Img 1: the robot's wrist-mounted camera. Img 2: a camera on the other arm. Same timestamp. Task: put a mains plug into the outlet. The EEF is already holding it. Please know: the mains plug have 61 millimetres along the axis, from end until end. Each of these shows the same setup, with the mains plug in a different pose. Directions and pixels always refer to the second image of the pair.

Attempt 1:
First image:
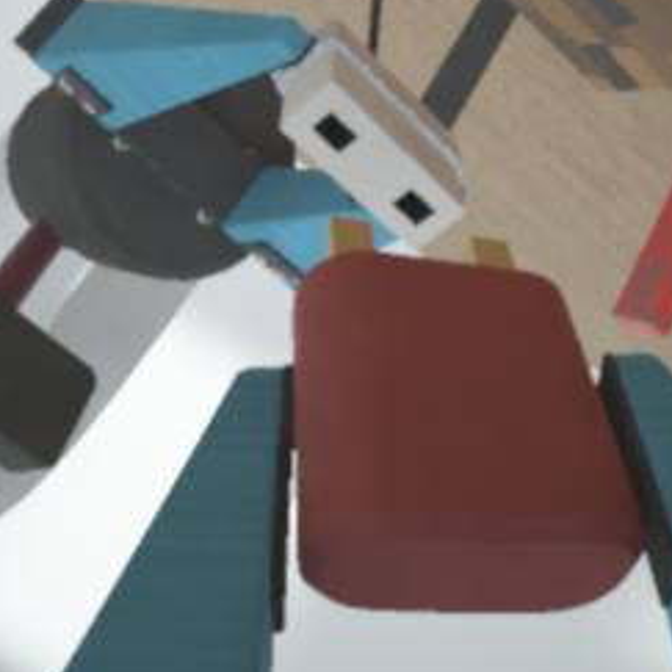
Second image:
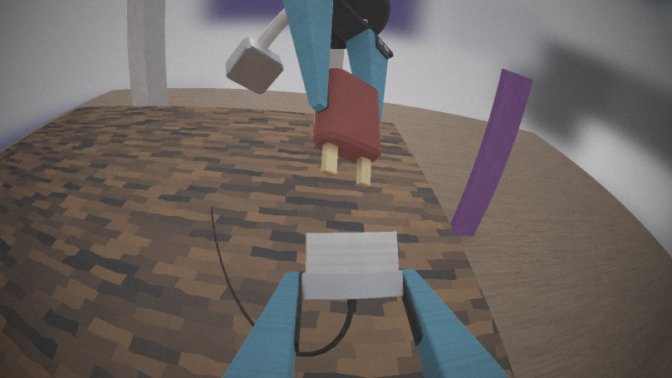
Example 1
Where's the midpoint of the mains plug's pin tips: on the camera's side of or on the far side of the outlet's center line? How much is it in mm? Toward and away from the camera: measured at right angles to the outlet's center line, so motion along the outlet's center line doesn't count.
7.5 mm to the far side
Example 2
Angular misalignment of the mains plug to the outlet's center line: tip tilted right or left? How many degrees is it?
4.1° left
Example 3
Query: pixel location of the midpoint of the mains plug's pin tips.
(346, 180)
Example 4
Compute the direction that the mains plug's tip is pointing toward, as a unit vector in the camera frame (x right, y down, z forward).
[-0.07, 0.92, -0.37]

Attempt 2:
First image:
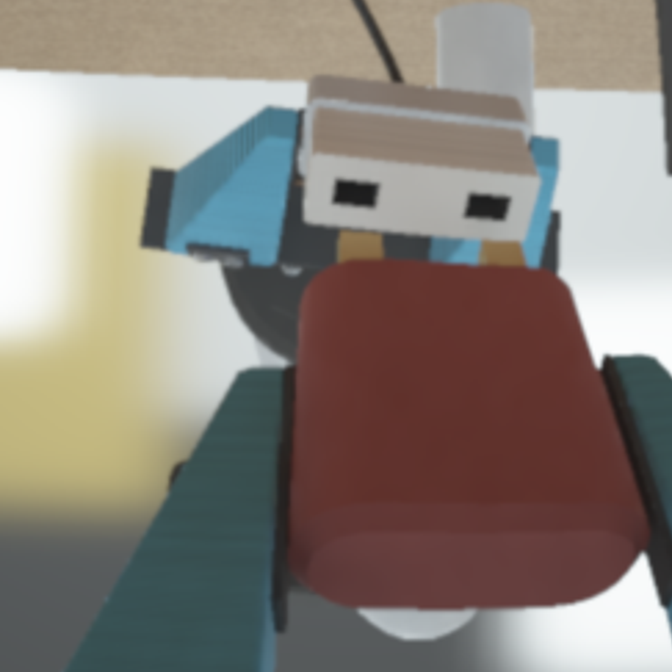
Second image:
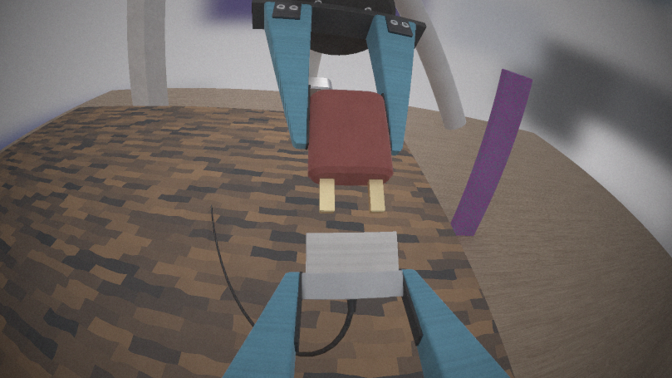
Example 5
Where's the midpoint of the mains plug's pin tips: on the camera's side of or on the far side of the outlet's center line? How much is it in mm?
2.0 mm to the camera's side
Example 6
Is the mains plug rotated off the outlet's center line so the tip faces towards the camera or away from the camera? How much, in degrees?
0.0°
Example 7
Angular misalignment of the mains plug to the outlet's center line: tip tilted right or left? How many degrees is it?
0.0°
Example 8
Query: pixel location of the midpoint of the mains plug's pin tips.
(352, 212)
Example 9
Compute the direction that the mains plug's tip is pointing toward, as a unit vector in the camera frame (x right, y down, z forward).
[0.00, 0.93, -0.38]

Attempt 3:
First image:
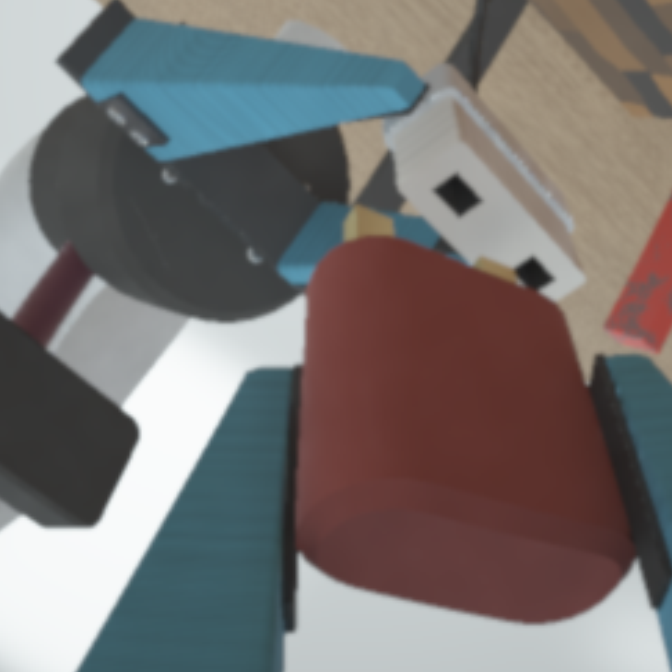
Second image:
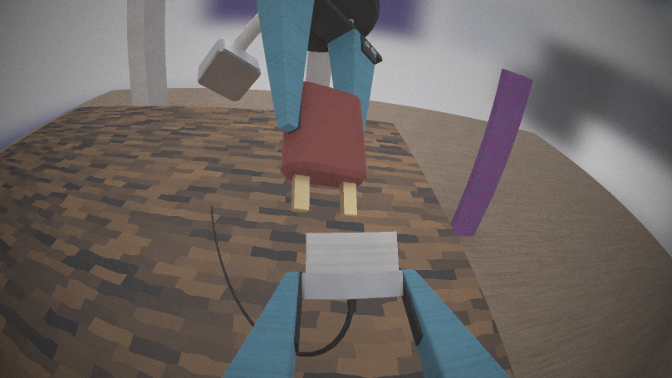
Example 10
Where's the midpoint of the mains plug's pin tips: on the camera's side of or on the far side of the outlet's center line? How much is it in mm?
7.1 mm to the camera's side
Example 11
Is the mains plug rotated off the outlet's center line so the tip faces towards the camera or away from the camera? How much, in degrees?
0.0°
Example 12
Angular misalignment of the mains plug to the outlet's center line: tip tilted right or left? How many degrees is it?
0.0°
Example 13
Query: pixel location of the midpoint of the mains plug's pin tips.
(325, 214)
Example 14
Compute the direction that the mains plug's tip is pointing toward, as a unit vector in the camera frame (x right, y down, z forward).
[0.00, 0.93, -0.38]

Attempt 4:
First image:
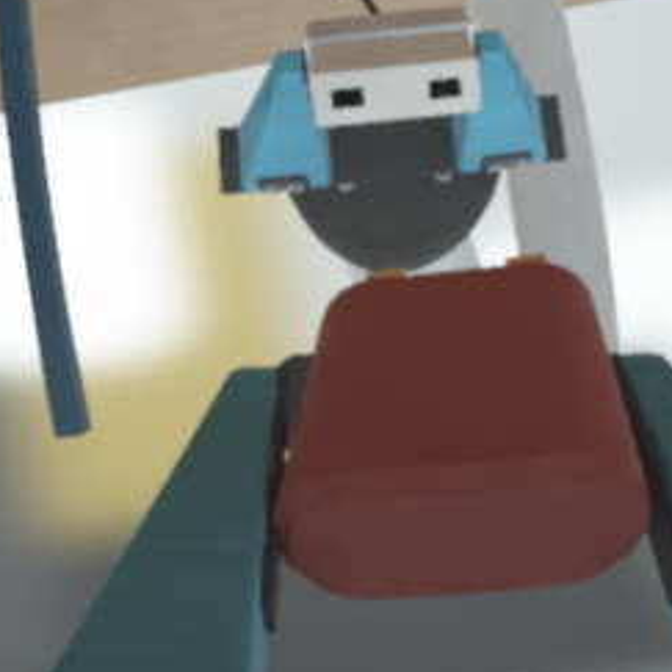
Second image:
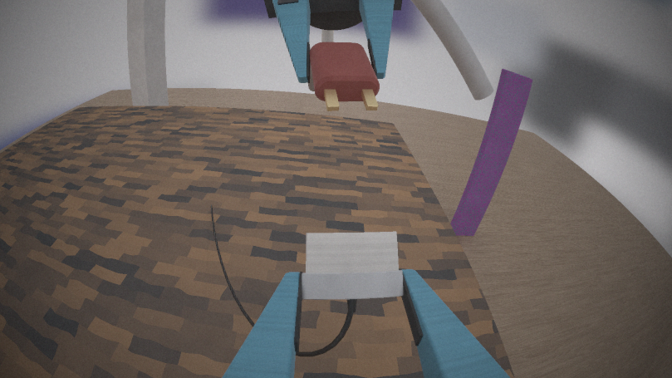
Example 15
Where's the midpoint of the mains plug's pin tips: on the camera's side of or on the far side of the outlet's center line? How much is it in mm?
4.8 mm to the far side
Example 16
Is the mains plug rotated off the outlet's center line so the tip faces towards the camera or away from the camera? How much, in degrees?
11.2° towards
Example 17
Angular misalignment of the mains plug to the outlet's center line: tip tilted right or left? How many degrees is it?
7.3° right
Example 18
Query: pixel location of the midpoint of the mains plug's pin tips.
(353, 108)
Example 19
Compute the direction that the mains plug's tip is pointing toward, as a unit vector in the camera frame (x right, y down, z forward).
[0.10, 0.82, -0.56]

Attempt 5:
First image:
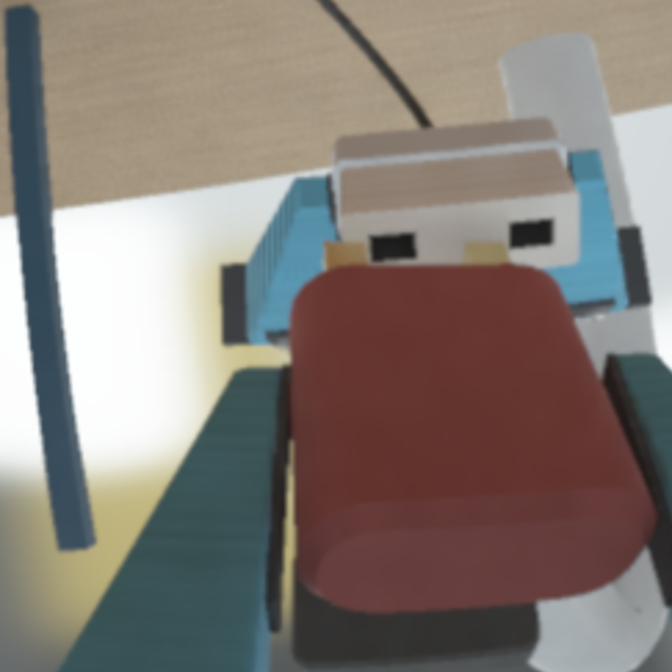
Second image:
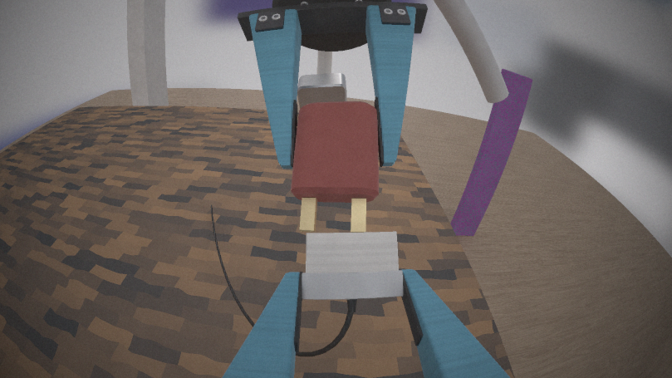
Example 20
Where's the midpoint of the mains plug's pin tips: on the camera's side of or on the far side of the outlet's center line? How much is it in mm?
0.9 mm to the camera's side
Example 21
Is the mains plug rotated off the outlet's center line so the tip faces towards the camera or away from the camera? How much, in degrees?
3.0° away
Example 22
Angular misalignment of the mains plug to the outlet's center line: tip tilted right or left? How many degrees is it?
3.7° left
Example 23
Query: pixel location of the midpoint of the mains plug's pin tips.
(332, 232)
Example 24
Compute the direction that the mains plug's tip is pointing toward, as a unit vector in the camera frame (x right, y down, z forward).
[-0.06, 0.95, -0.32]

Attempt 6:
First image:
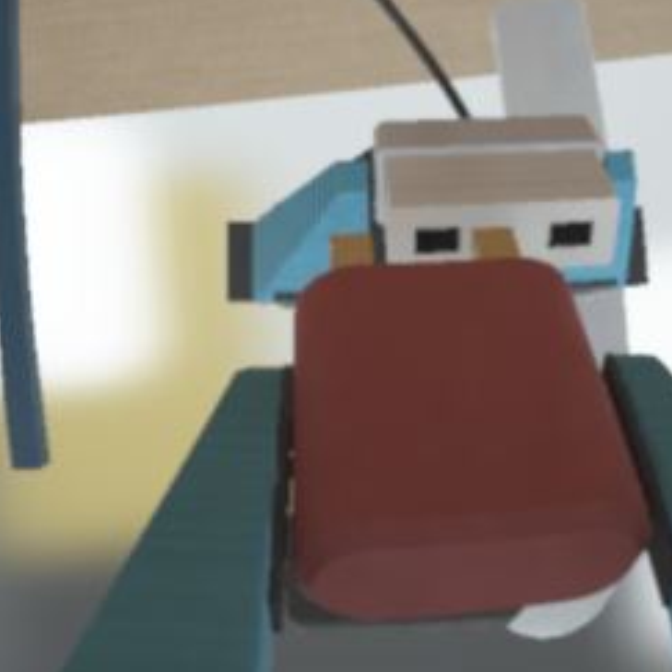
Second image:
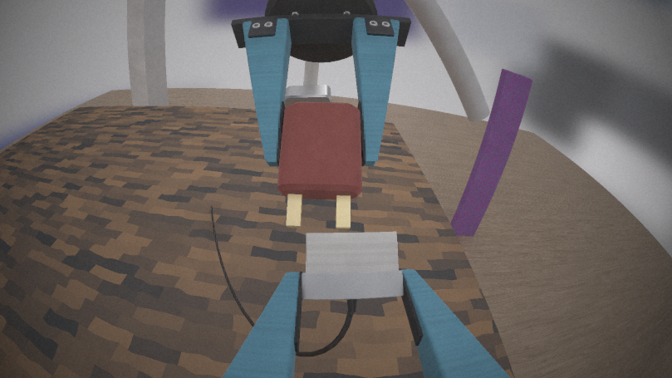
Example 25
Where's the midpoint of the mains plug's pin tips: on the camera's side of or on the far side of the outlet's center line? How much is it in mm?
2.5 mm to the far side
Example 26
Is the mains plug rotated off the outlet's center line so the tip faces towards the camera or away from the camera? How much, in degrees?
2.6° away
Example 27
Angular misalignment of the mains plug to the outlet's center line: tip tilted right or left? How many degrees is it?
2.0° left
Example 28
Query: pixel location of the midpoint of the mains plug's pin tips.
(318, 228)
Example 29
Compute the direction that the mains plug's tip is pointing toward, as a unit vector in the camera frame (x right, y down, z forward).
[-0.03, 0.94, -0.33]
